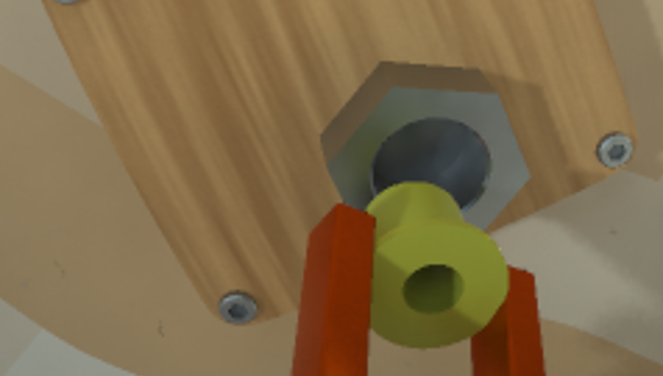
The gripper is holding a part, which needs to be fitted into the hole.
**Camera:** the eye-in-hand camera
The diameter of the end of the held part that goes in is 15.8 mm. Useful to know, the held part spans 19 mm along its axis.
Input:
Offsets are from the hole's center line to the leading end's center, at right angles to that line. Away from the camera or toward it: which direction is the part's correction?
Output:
Toward the camera.
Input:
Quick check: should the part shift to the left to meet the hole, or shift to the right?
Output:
It should shift to the right.
